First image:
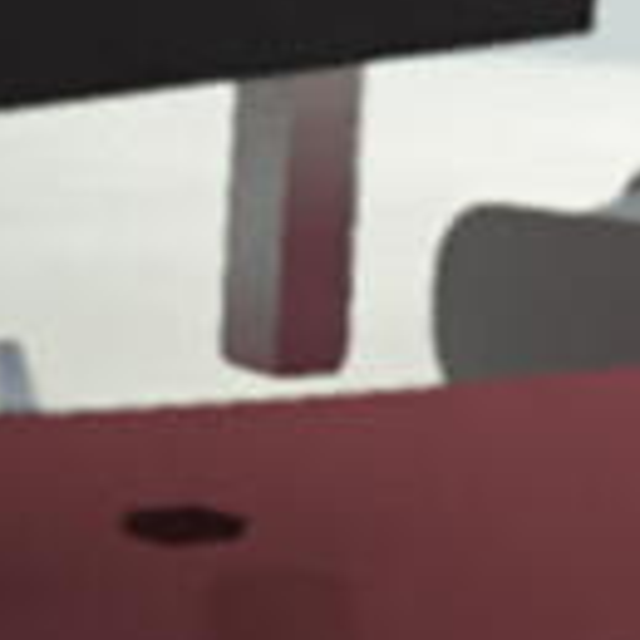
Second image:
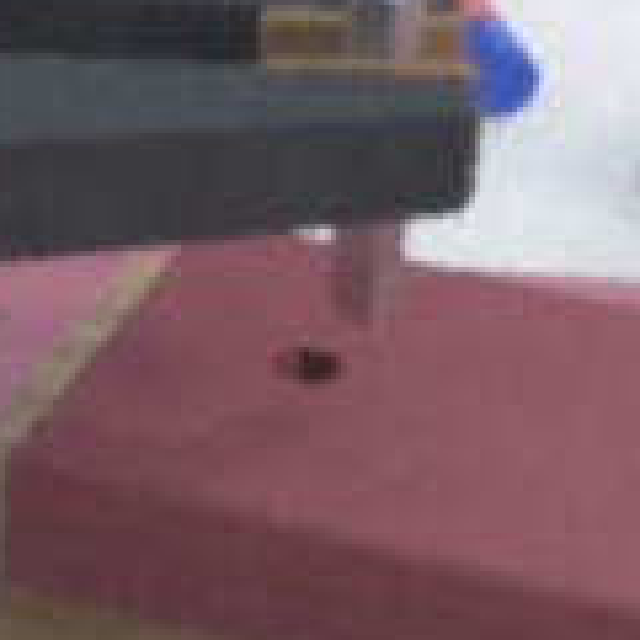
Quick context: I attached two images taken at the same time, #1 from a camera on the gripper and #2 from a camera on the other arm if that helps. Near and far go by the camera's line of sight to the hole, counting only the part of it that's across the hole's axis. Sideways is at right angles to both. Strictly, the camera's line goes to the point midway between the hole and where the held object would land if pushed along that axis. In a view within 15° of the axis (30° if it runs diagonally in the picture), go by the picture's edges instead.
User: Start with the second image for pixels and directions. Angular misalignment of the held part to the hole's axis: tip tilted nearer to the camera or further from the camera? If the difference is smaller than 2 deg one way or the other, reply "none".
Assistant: further
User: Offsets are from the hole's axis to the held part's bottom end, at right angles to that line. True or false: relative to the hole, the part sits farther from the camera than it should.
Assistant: False
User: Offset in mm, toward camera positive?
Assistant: 2 mm
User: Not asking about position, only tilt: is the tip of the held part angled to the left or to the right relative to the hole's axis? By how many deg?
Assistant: right, 1 deg
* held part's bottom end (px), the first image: (285, 362)
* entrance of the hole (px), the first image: (181, 525)
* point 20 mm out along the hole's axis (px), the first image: (183, 87)
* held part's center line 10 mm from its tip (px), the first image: (297, 147)
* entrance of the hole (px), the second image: (308, 365)
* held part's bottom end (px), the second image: (364, 306)
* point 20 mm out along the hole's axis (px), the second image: (324, 160)
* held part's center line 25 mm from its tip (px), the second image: (382, 47)
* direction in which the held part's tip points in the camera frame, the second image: [-0.04, 0.85, 0.53]
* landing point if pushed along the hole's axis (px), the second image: (357, 383)
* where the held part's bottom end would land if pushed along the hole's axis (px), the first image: (285, 521)
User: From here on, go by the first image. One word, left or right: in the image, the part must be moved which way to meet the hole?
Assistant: left
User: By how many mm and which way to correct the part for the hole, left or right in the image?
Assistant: 5 mm left
